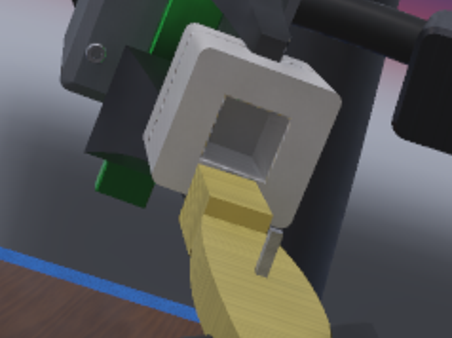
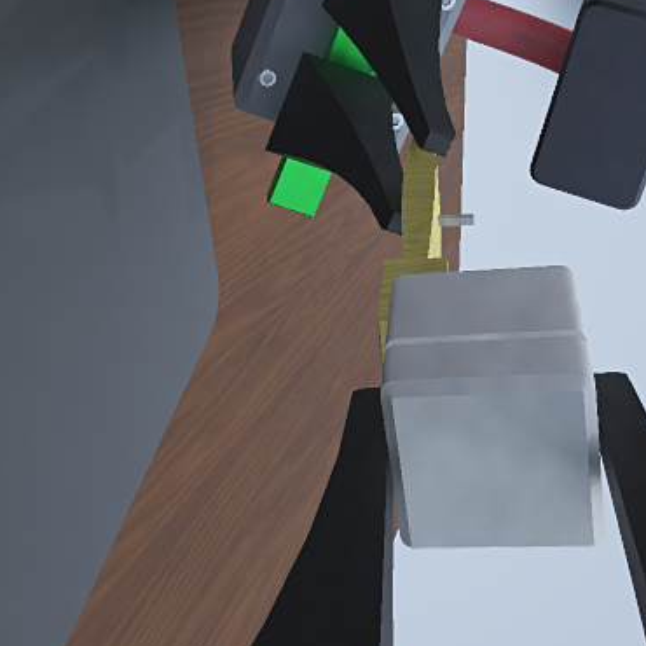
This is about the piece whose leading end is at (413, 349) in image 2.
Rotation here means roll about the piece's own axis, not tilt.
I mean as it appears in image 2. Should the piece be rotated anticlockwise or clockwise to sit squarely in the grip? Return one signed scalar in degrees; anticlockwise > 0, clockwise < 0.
-26
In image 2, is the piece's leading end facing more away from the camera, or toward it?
Toward
